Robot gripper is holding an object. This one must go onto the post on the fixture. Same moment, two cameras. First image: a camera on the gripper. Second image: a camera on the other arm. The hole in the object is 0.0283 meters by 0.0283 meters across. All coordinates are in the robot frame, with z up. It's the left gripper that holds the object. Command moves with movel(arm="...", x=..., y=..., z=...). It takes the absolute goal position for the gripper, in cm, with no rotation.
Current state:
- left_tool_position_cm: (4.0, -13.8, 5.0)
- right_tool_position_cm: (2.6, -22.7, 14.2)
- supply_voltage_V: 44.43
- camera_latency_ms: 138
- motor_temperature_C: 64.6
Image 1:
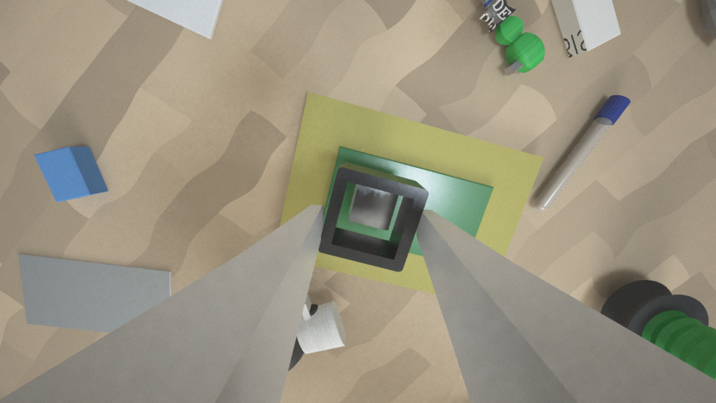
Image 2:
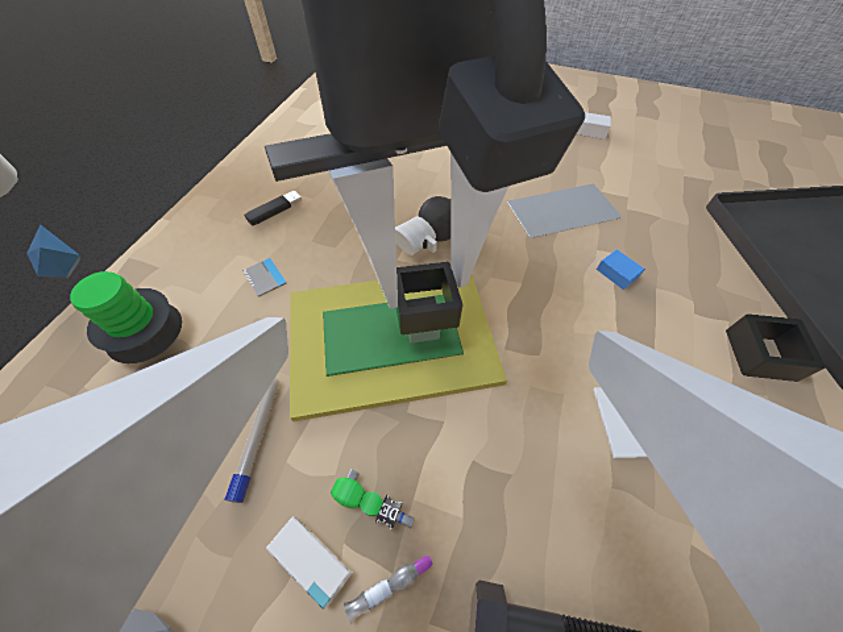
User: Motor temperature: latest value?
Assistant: 64.6 C
